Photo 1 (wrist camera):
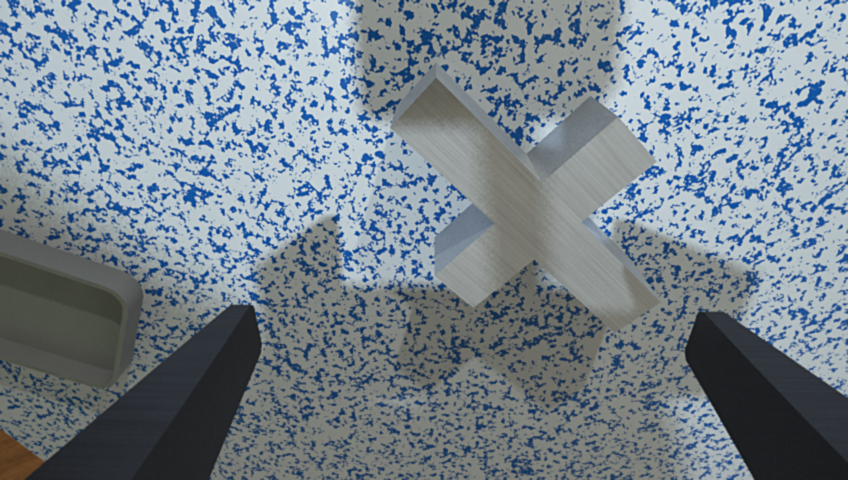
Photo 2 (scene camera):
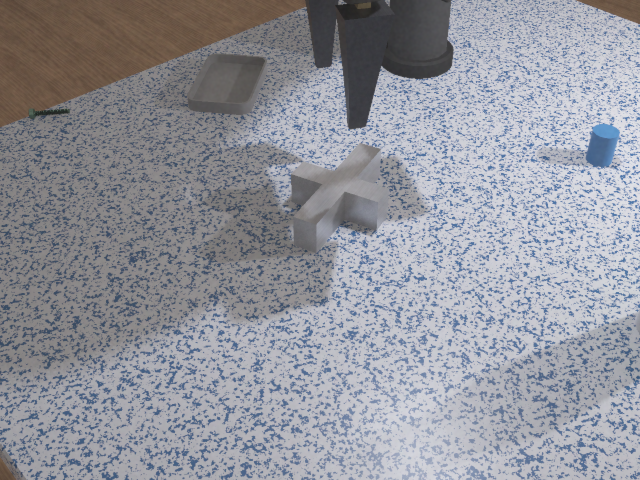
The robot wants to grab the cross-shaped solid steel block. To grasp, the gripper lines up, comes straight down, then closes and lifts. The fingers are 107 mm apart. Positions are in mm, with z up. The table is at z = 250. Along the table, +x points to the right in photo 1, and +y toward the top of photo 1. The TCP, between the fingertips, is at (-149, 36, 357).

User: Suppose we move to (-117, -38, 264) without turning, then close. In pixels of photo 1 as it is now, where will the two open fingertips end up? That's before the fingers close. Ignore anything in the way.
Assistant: (410, 323) and (627, 326)

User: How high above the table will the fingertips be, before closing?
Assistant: 14 mm

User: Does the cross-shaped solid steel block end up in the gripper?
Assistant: No

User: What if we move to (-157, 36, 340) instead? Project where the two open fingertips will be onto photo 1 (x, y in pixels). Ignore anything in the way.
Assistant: (251, 285) and (632, 290)
